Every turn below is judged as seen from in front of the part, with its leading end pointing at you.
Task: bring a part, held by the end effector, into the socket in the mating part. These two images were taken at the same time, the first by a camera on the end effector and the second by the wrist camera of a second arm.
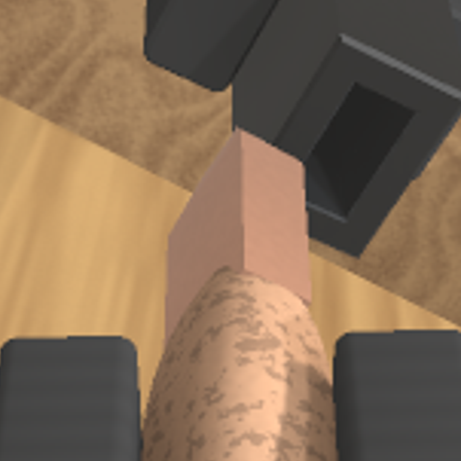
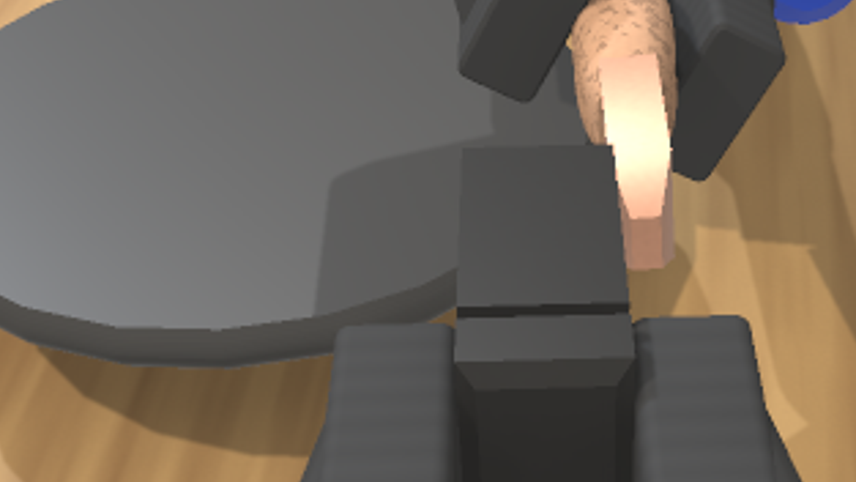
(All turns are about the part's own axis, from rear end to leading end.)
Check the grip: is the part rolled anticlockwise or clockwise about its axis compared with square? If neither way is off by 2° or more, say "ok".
anticlockwise
